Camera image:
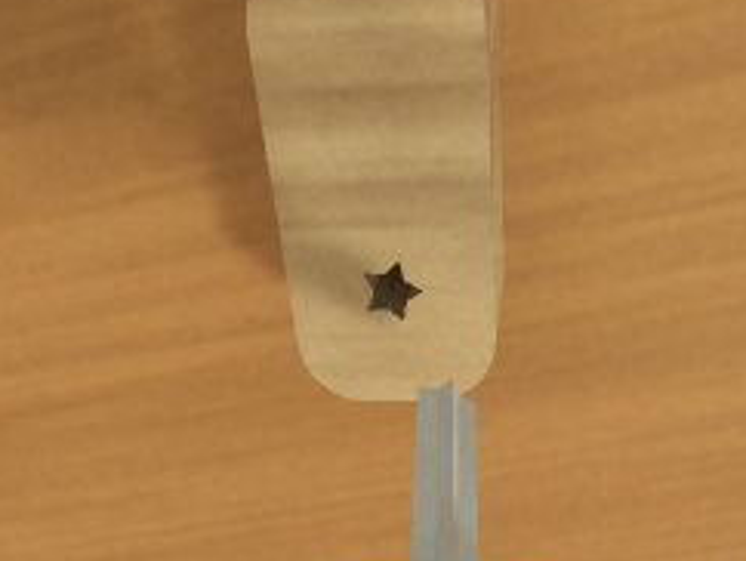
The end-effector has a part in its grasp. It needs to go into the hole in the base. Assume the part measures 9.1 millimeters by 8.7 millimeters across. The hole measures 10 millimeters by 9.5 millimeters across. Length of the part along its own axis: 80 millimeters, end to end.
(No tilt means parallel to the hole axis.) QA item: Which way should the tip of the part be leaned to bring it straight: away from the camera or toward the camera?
The tip should be leaned 7.8° away from the camera.
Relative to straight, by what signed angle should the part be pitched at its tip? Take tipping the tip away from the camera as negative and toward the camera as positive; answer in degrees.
-7.8°
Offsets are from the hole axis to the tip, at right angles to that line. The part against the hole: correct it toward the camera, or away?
toward the camera
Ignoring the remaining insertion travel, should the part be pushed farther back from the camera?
No.
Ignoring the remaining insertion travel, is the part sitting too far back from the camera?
Yes.
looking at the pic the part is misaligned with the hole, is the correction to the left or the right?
to the left
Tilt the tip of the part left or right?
Right
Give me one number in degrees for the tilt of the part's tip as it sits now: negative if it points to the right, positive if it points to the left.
+7.1°
